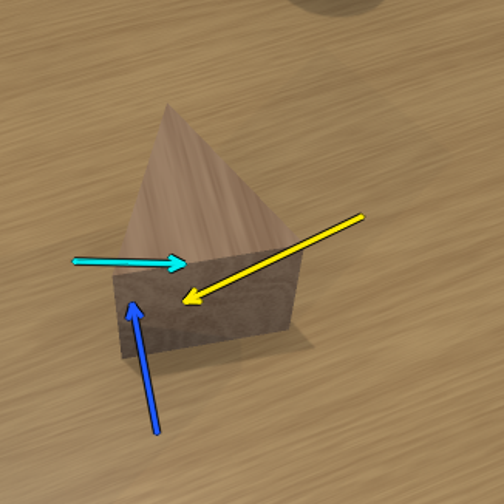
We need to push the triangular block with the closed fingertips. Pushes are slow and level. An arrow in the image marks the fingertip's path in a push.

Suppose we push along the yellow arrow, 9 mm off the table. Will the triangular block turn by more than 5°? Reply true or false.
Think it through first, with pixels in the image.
The push goes from (361, 216) to (186, 301).
In the image, it goes mostly left.
The center of mass is at (193, 249). Projected to the push's height, it's at (193, 269).
The push's line passes below the center of mass.
Pushing left, below the center of mass, turns it clockwise.
Answer: true
